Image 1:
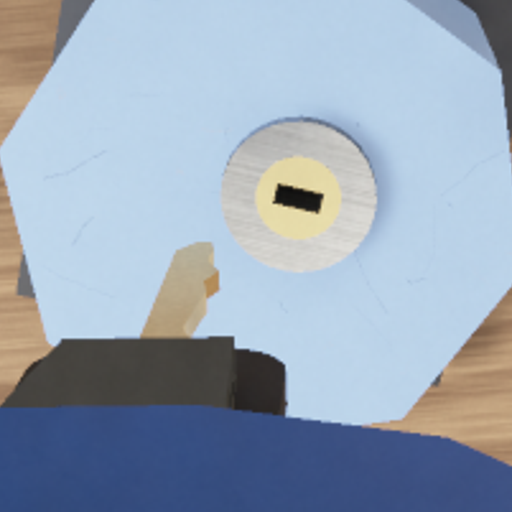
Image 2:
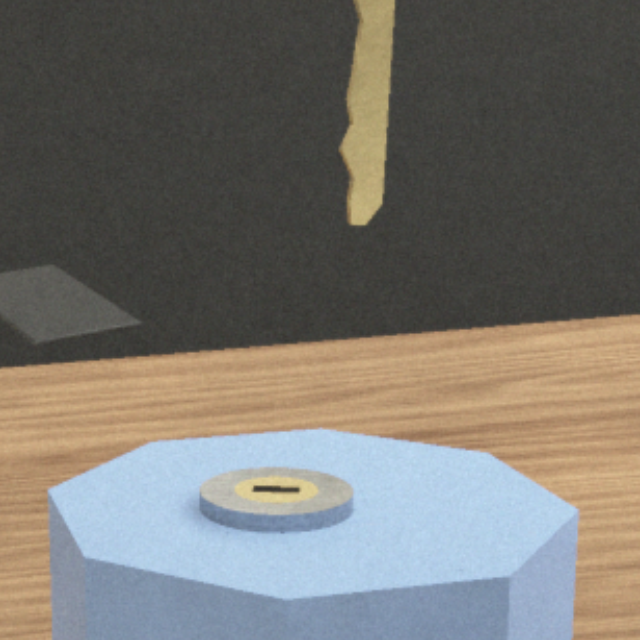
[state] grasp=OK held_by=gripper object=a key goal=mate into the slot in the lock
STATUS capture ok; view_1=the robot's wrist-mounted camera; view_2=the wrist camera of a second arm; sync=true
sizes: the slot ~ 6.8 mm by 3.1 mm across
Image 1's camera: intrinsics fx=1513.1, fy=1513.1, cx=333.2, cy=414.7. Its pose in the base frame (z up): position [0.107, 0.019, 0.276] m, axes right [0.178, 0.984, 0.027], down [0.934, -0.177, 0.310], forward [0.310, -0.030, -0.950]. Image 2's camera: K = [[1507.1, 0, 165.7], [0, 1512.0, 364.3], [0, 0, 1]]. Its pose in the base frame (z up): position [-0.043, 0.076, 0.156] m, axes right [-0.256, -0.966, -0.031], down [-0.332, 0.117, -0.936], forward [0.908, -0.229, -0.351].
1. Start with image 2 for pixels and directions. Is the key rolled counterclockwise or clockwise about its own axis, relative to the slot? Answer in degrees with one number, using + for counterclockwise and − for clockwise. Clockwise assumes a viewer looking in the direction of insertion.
14
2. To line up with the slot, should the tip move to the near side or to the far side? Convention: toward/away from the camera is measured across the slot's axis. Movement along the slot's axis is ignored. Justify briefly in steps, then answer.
Image 2: tip at x=356, y=224, slot at x=276, y=489
Image 1: tip at x=205, y=251, slot at x=298, y=198
Let g be the gap along the axis, d the offset away from image 2's camera, and s the offset to the right in image 2
s ≈ 10.7 mm
In image 2 it looks 35.8 mm out along the axis: 0.95 g + 0.31 d - 0.01 s = 35.8
In image 1 it looks 7.0 mm out along the axis: 0.3 g + 0.95 d - 0.09 s = 7.0
Solving: g = 39.1 mm, d = -4.0 mm
So: Far side
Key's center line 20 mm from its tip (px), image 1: x=182, y=314
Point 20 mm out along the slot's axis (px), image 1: x=294, y=244
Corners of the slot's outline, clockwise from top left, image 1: x=277, y=182, x=324, y=193, x=319, y=213, x=272, y=203
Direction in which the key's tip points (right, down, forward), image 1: [0.04, -0.43, 0.90]
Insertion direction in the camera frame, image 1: [0.00, -0.43, 0.90]
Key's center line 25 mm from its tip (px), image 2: x=367, y=33
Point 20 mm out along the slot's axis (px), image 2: x=277, y=353
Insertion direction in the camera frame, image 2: [0.01, 0.97, 0.23]
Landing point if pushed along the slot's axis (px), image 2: x=351, y=499
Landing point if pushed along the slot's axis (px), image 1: x=227, y=159
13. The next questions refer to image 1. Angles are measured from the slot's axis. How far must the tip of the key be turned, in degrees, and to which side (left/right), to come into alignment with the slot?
2 degrees, left
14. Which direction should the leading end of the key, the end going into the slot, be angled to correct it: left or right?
left
